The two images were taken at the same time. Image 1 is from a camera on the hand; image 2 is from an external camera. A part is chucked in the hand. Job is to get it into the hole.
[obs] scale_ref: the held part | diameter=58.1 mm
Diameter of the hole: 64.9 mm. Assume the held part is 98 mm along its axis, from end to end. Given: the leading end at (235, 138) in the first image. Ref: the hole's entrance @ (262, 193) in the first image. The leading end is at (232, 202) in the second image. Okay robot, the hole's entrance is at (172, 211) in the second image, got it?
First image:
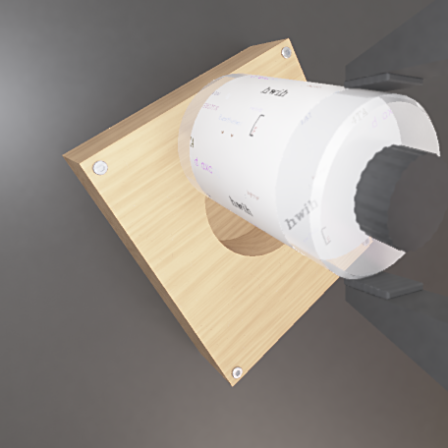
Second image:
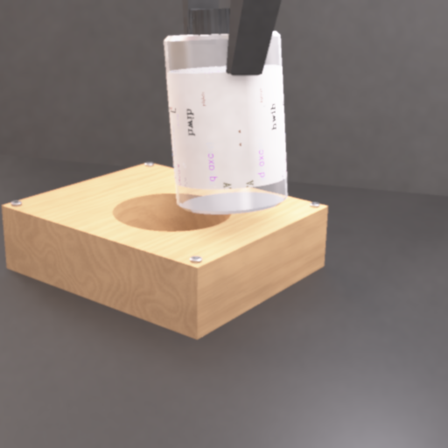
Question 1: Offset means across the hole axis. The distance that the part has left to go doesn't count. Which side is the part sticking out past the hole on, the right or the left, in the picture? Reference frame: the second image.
right

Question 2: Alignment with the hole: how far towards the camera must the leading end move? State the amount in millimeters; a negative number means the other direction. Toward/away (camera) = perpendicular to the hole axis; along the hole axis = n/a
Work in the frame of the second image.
-19.7

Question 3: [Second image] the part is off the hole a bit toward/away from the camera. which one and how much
toward, 19.7 mm

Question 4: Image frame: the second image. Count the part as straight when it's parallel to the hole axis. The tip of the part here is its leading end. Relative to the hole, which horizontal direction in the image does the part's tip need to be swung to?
Left

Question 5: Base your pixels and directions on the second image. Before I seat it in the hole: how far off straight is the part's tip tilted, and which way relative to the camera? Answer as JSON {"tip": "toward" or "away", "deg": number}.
{"tip": "toward", "deg": 6}

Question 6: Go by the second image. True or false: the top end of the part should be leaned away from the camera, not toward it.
False
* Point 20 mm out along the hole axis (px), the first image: (285, 200)
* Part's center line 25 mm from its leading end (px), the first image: (268, 149)
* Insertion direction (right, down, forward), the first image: [-0.59, -0.09, 0.81]
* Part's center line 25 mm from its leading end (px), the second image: (229, 155)
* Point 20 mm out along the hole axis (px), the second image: (172, 176)
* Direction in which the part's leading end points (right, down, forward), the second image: [0.04, 0.97, 0.25]
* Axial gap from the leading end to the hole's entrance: 12.0 mm
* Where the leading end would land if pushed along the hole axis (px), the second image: (232, 223)
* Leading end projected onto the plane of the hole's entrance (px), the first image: (222, 136)

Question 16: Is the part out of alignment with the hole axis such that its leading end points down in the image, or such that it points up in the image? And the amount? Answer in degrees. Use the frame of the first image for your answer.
7 degrees up

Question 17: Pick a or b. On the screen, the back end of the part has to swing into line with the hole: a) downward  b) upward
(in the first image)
b
